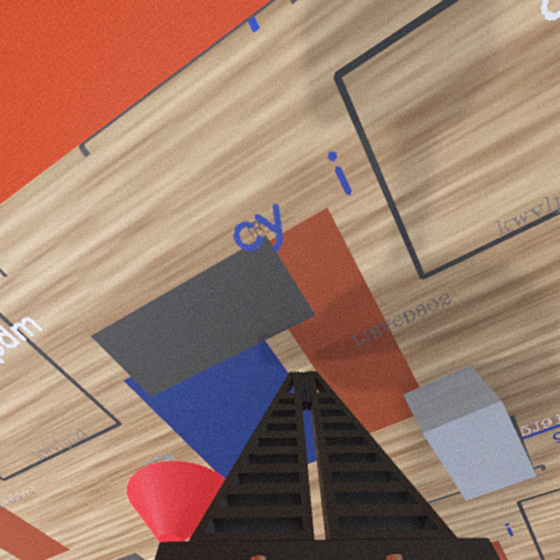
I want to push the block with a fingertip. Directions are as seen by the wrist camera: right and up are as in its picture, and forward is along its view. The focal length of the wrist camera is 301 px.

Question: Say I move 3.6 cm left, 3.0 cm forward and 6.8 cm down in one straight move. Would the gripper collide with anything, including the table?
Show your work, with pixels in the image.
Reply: Path of the gripper's tip: [303, 375] to [238, 473]
Height above the table: 1.0 cm to 1.0 cm
Nothing is in the way.
Answer: No.
